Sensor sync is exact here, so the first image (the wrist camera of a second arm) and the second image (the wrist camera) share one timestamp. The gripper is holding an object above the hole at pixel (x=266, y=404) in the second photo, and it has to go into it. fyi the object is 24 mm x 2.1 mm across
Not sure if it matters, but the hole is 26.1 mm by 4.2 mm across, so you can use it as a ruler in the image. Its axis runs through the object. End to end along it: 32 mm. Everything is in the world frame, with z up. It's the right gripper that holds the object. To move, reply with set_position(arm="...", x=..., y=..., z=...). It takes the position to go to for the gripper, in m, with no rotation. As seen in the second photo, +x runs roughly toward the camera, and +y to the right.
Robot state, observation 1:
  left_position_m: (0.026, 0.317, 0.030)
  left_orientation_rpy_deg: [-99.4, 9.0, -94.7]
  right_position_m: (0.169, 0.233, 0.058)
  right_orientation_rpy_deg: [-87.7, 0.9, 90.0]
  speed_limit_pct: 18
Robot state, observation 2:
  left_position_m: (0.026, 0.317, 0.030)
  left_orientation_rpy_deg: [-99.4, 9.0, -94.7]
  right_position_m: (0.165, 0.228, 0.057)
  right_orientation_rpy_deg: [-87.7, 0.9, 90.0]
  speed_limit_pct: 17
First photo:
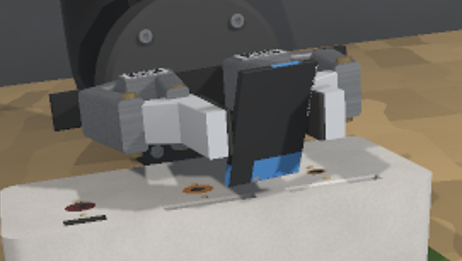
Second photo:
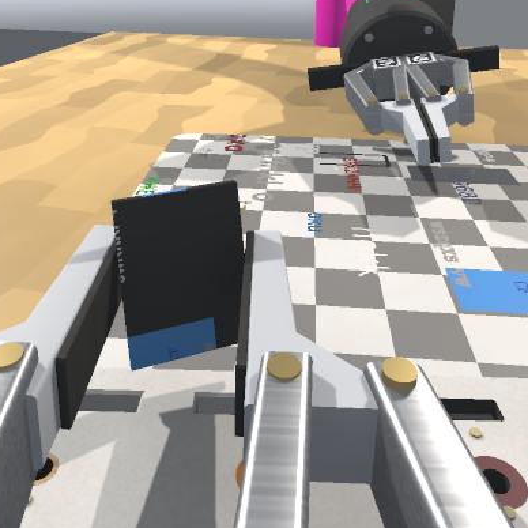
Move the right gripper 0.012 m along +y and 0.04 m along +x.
set_position(arm="right", x=0.205, y=0.240, z=0.057)
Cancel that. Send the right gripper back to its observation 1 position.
set_position(arm="right", x=0.169, y=0.233, z=0.058)
